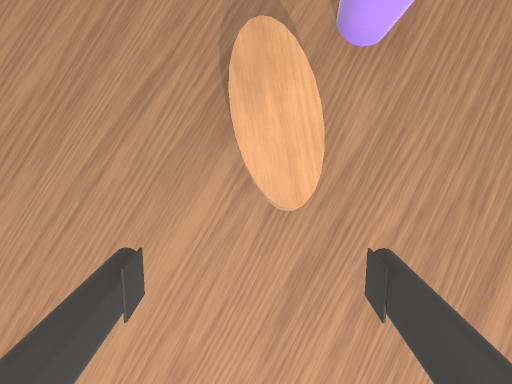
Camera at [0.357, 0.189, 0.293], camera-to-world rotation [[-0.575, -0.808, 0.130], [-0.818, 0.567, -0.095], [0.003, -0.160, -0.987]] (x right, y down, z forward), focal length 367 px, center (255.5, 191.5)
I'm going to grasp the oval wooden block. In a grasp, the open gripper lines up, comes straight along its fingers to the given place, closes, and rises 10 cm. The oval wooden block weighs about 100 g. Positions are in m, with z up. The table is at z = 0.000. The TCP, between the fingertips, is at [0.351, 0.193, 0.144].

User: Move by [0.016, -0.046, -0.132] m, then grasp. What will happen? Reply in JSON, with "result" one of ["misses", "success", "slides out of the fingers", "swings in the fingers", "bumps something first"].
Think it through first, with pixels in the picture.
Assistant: Open fingertips: [234, 209] and [348, 209]
Their height above the table: 0.012 m
Way in: clear.
The fingers overlap it by 0.006 m from their tips.
They meet a corner or a slope.
That's too steep for friction to hold.
Answer: {"result": "slides out of the fingers"}

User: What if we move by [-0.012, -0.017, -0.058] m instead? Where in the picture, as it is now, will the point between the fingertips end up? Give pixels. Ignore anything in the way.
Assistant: [292, 266]

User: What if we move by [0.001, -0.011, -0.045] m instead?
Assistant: [270, 252]

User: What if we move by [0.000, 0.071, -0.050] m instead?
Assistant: [141, 347]

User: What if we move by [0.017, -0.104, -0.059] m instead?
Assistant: [383, 137]
